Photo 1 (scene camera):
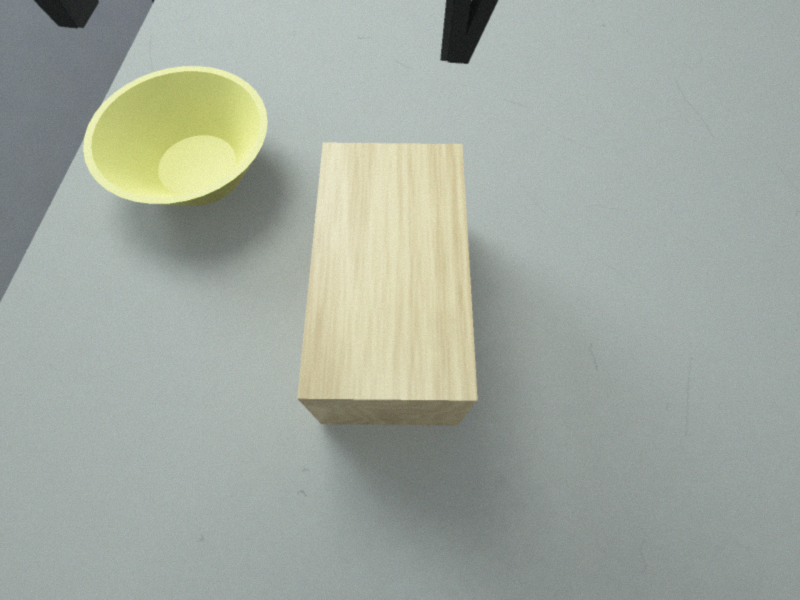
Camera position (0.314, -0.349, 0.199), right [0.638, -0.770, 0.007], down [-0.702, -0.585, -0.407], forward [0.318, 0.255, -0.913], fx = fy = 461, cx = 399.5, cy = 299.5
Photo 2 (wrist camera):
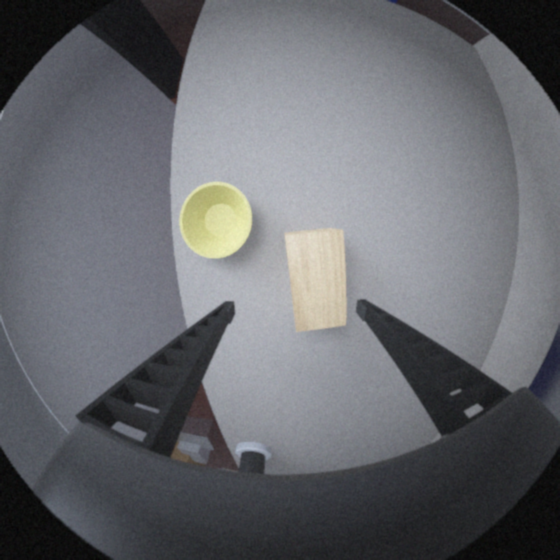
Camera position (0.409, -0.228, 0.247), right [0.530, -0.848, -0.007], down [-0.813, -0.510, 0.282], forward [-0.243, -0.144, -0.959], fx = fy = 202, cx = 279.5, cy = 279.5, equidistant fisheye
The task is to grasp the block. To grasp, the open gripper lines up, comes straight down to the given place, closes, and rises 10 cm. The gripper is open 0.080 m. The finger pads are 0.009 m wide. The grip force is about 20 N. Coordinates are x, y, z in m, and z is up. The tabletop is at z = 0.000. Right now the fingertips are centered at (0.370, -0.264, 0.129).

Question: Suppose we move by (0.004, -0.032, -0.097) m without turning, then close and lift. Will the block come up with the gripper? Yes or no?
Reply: Yes

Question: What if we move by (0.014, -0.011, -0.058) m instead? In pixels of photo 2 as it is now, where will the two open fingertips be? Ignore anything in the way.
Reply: (266, 274) and (351, 274)

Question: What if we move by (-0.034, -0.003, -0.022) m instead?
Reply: (225, 329) and (323, 329)
